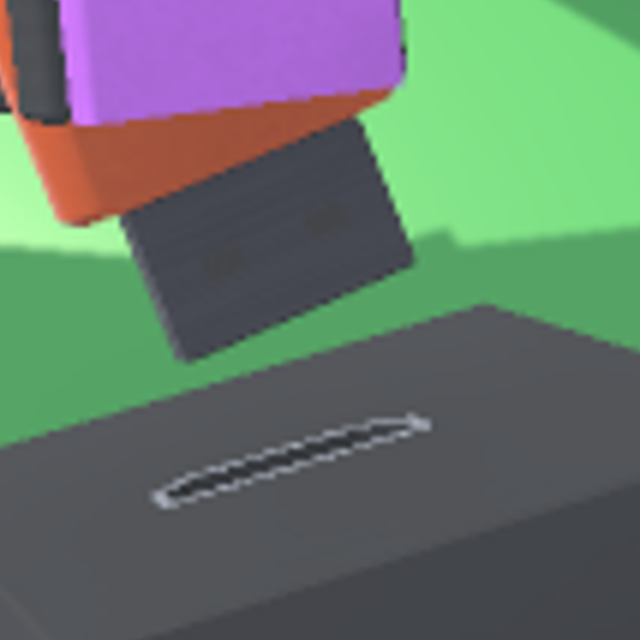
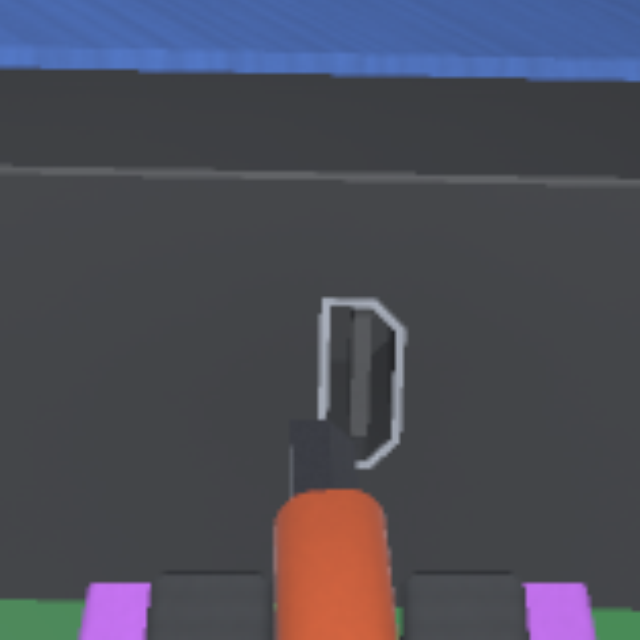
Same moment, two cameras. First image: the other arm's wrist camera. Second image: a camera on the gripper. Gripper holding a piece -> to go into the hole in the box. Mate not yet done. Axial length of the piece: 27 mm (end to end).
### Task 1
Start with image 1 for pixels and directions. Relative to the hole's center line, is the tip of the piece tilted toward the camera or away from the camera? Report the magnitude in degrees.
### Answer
toward, 2°
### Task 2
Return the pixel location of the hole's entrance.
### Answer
(287, 458)
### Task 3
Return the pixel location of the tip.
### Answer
(294, 313)
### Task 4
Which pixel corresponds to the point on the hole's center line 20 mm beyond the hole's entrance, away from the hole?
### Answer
(197, 112)
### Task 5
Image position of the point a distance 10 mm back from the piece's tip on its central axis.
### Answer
(225, 144)
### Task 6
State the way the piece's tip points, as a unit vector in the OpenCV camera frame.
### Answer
[0.37, 0.92, 0.09]
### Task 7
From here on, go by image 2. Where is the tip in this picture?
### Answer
(322, 505)
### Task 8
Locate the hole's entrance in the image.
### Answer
(360, 385)
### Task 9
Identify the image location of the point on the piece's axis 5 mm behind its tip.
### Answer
(326, 567)
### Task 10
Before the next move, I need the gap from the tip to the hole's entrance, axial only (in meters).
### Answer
0.0082 m
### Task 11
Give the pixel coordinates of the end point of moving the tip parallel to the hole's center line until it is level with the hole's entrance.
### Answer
(324, 404)
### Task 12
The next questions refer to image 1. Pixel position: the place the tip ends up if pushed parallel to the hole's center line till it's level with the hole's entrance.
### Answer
(330, 455)
